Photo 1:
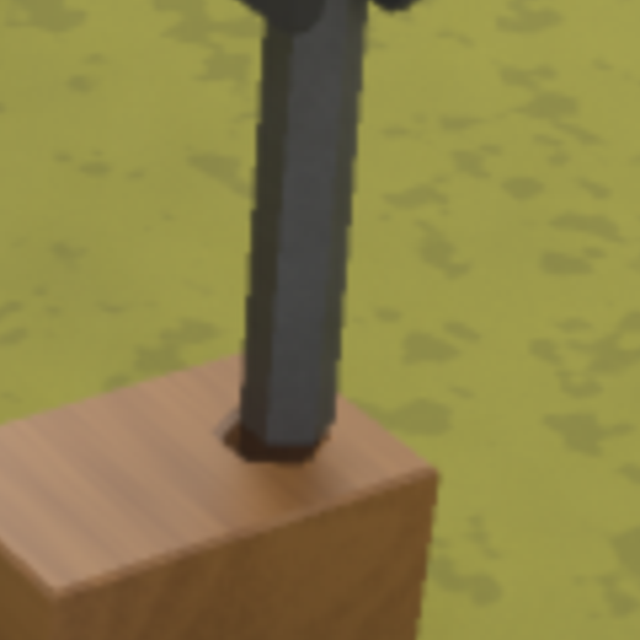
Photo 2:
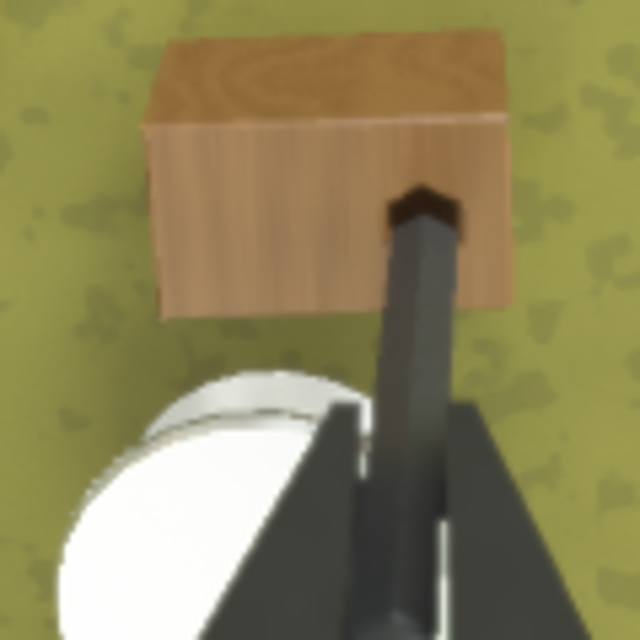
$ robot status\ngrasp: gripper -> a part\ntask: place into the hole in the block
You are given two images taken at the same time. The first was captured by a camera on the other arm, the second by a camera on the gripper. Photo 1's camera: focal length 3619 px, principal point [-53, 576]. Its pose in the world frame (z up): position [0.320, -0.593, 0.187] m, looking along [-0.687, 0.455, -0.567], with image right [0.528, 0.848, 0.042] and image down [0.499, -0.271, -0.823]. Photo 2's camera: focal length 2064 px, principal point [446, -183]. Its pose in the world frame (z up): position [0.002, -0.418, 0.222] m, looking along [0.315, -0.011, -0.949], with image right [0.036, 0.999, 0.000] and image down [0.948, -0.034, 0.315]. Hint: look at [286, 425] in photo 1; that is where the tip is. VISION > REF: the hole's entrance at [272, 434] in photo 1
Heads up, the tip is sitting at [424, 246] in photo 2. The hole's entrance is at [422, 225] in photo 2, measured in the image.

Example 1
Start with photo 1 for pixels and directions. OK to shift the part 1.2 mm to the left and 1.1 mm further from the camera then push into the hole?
Not yet. Twist the part 2 degrees anticlockwise, as seen from its back end. Then make that move, and slide it straight in.
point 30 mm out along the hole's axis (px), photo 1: [306, 119]
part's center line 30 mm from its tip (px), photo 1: [309, 107]
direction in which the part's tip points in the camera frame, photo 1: [-0.01, 0.82, 0.57]
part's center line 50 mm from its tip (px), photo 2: [401, 536]
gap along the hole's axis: 1.7 mm
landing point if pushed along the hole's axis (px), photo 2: [424, 238]
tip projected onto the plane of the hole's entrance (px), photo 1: [284, 442]
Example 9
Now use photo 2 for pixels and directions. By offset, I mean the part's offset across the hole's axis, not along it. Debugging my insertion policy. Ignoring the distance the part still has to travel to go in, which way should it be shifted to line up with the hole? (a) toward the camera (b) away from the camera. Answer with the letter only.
a
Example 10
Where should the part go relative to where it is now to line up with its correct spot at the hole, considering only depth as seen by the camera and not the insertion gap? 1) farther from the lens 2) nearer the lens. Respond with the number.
2
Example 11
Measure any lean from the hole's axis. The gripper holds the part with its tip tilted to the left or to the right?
The tip is tilted to the right.
